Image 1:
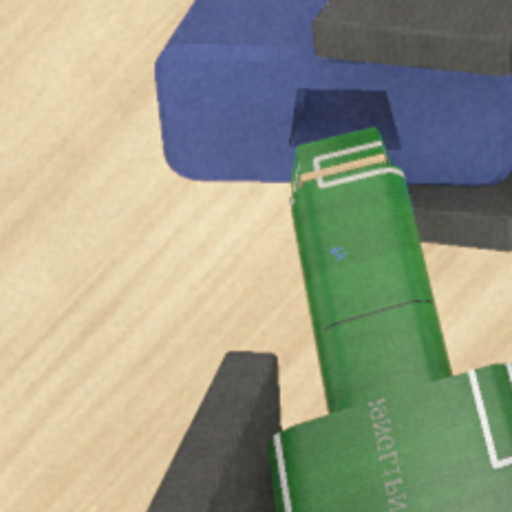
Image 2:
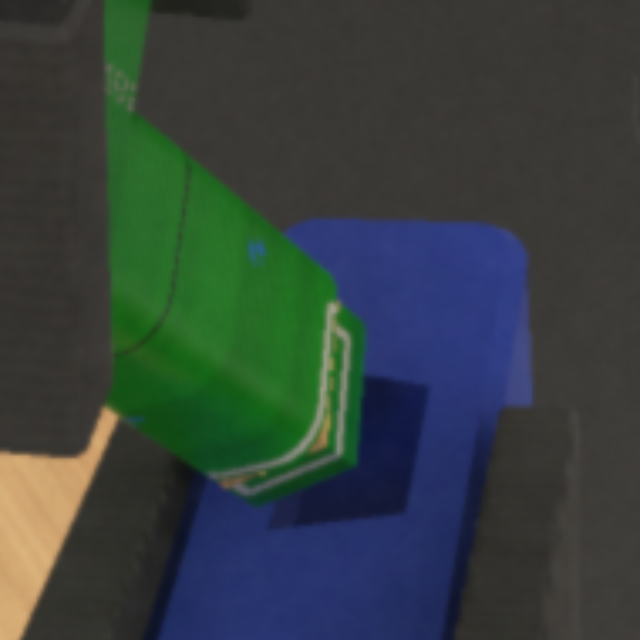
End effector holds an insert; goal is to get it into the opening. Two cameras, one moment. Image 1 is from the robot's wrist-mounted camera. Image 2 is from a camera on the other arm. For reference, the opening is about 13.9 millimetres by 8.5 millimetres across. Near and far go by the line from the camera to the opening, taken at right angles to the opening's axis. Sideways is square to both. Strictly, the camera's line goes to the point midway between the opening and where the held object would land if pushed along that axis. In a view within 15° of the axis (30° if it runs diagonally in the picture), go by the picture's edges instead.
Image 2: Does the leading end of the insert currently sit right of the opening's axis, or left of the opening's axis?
left
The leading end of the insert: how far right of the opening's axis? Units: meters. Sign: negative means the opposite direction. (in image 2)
-0.0022
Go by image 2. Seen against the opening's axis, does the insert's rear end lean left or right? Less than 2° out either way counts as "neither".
left
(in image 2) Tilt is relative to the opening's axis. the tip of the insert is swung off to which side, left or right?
right
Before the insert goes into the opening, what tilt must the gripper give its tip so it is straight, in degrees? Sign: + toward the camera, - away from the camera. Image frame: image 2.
+16°
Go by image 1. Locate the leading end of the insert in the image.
(338, 151)
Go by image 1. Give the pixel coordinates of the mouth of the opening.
(343, 119)
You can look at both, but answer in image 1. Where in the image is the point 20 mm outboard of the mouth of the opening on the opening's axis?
(301, 223)
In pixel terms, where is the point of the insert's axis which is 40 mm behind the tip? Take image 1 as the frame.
(408, 475)
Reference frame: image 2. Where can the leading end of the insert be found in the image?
(316, 406)
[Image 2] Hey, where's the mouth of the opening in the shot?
(354, 445)
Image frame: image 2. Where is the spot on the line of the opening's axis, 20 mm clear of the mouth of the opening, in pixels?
(334, 209)
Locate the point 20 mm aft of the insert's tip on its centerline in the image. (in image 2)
(147, 280)
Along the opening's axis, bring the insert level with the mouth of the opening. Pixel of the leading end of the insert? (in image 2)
(320, 445)
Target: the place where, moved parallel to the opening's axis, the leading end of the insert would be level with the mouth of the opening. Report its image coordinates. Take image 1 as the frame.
(345, 135)
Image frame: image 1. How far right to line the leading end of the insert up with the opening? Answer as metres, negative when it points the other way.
-0.0009
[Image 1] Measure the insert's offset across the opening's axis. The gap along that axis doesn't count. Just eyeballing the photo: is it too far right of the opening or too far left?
It's too far right.
